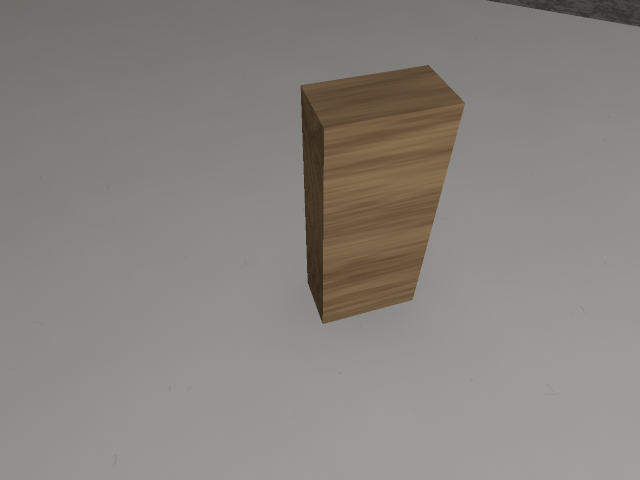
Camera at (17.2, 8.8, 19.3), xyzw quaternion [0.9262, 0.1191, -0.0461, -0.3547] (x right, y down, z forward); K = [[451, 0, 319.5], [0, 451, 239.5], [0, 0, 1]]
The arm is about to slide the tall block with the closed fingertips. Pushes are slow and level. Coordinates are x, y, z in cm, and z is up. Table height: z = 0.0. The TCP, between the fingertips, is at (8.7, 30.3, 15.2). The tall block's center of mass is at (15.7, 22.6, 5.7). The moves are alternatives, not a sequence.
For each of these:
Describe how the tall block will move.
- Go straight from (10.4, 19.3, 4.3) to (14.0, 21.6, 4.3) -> It slides along with almost no turn.
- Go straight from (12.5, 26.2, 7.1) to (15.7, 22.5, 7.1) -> It starts to tip over.
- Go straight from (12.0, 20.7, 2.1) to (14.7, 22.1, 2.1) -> It slides along with almost no turn.
